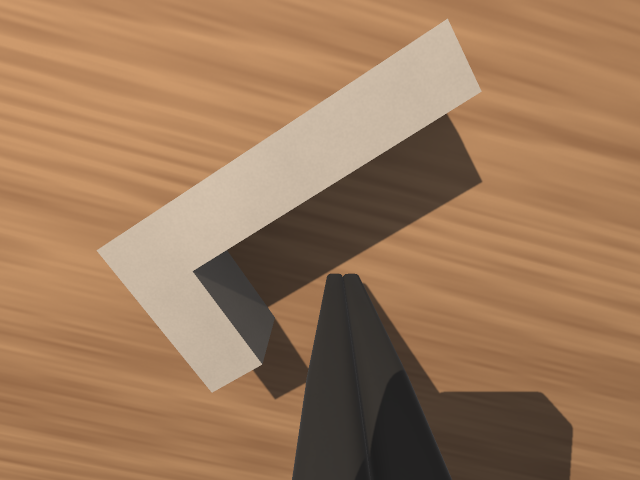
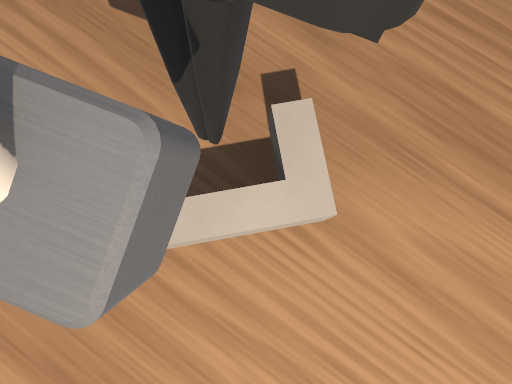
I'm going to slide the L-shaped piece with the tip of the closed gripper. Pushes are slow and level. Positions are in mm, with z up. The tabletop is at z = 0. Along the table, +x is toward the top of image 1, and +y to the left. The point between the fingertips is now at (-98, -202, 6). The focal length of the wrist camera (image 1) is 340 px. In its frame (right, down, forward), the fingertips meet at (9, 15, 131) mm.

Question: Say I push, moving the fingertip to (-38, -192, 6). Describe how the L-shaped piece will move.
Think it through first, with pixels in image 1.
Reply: The push goes from (342, 279) to (315, 115).
In image 1, it goes mostly up.
The center of mass is at (266, 209). Projected to the push's height, it's at (271, 204).
The push's line passes right of the center of mass.
Pushing up, right of the center of mass, turns it counterclockwise.
Answer: It slides, and turns counterclockwise by about 20° (seen from above).

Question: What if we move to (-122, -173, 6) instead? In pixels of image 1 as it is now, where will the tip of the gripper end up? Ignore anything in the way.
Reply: (270, 337)

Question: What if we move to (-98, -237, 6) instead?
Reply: (434, 279)
